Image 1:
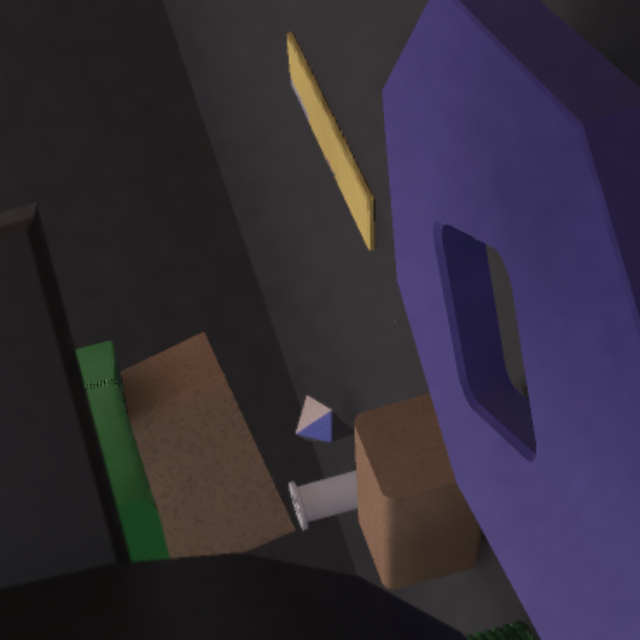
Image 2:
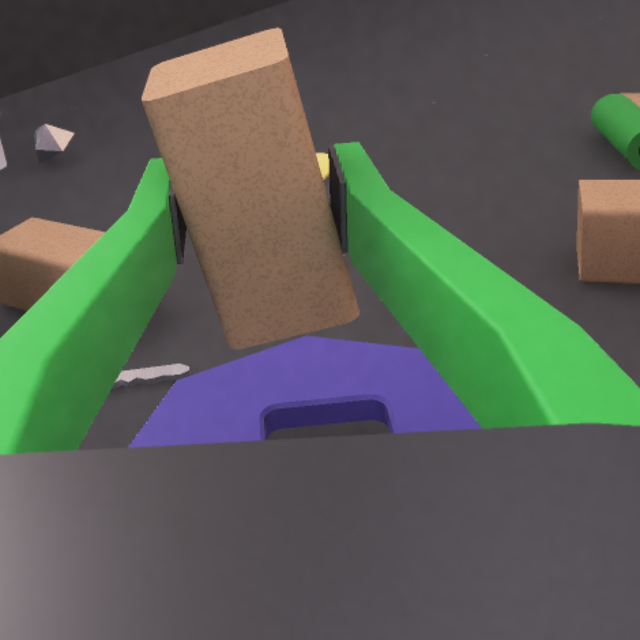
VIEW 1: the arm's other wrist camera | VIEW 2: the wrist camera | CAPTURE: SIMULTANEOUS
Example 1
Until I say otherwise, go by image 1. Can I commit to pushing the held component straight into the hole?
Not yet. Tilt the held component's tail end 8.3° toward the top of the picture and 3.3° toward the viewer, pivoting on its tip. Shift the held component 3.3 mm toward the top of the picture and 6.2 mm toward the viewer. Then push it straight in.
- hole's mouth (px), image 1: [481, 336]
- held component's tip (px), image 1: [248, 427]
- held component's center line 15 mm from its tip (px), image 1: [162, 466]
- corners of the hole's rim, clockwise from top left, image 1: [432, 221], [504, 259], [536, 464], [463, 396]
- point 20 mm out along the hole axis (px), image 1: [348, 376]
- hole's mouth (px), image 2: [329, 441]
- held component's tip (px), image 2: [289, 301]
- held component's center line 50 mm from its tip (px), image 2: [224, 93]
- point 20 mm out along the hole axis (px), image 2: [321, 370]
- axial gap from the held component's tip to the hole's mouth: 36.1 mm
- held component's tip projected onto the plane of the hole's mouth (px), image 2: [305, 430]
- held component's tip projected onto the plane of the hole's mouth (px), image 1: [476, 360]
